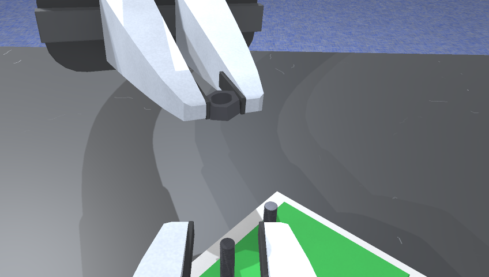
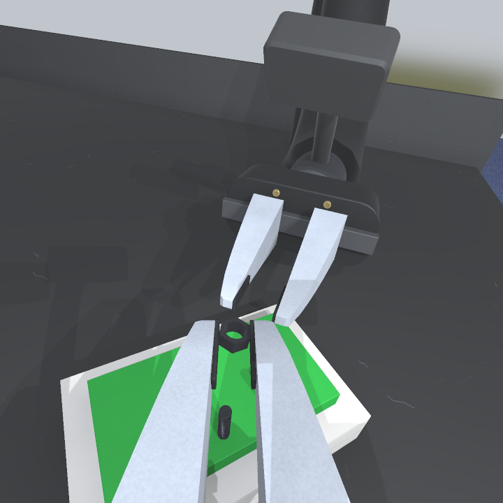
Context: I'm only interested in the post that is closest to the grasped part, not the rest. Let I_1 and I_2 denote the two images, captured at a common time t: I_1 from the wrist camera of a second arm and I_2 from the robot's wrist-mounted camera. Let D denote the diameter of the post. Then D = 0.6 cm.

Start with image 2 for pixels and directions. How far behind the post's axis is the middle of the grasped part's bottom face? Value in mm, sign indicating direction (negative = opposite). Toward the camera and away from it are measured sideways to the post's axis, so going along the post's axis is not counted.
-3.9

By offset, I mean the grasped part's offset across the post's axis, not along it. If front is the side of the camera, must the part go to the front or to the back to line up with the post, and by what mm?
To the back, 3.9 mm.

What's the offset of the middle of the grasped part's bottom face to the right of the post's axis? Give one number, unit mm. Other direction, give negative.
0.5
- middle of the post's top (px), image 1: [227, 243]
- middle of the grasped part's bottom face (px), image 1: [222, 112]
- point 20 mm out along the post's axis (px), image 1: [227, 205]
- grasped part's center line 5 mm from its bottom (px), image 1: [221, 98]
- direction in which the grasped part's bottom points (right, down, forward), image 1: [0.05, 0.80, 0.60]
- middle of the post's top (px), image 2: [225, 411]
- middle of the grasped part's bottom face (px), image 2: [233, 339]
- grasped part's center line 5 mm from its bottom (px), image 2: [235, 330]
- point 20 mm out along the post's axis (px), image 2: [227, 387]
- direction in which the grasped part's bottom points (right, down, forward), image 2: [-0.18, 0.79, 0.58]
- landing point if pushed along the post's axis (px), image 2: [225, 420]
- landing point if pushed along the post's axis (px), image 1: [223, 236]

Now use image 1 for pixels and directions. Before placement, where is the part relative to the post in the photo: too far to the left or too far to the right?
It's too far to the left.

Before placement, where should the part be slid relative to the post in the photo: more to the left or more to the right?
It should be slid more to the right.
